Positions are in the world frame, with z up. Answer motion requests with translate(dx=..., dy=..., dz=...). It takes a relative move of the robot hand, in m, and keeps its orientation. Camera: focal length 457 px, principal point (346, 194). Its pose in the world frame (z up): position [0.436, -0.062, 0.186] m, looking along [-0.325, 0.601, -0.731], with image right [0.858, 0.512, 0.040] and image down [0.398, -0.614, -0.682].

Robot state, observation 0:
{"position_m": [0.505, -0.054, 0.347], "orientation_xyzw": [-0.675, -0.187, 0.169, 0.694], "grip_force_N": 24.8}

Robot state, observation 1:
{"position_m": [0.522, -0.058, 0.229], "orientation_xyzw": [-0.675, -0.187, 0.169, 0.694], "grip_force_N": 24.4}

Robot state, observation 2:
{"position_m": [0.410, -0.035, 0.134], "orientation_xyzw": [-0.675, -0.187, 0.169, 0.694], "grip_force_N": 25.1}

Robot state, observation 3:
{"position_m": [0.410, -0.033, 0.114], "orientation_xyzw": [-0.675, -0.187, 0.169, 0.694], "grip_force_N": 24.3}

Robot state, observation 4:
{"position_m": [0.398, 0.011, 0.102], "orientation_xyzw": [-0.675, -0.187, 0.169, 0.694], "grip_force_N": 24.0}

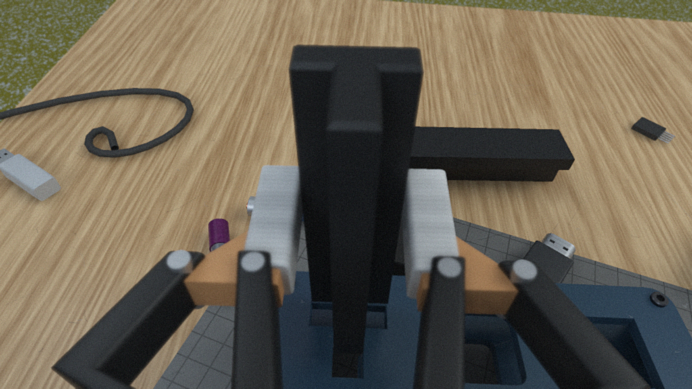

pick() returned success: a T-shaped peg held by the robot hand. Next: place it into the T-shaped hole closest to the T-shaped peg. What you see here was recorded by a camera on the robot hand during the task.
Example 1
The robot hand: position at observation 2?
[0.410, -0.035, 0.134]

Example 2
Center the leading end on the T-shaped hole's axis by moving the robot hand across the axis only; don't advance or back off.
translate(dx=0.002, dy=-0.003, dz=0.000)

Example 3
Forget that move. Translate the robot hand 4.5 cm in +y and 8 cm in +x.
translate(dx=0.080, dy=0.045, dz=0.000)
